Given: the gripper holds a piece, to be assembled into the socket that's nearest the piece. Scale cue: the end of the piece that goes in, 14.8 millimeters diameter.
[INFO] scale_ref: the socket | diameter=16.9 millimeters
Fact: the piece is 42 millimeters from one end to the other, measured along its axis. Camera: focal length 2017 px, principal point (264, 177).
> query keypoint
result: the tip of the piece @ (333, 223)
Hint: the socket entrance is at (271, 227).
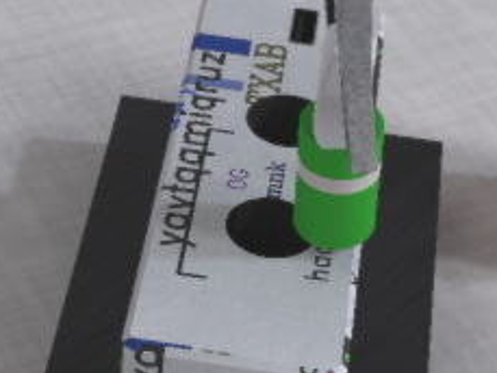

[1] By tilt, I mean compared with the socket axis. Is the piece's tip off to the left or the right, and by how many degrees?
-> The right, 3.5°
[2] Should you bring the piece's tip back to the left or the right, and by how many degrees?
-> The left, 3.5°
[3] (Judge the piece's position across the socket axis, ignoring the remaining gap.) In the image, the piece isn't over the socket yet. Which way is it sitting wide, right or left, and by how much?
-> Right, 11.2 mm
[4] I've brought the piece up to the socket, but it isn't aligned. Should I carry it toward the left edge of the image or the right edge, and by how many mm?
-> The left edge, 11.2 mm
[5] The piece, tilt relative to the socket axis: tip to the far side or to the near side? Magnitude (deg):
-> Far side, 1.5°
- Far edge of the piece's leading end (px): (337, 198)
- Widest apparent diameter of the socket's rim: 92 px
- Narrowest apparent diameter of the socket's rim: 60 px
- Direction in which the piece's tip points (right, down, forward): [-0.04, 0.76, 0.65]
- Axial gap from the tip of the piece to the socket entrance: 2.4 mm
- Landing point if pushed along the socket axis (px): (332, 233)
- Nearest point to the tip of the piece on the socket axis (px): (272, 217)
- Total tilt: 3.8°
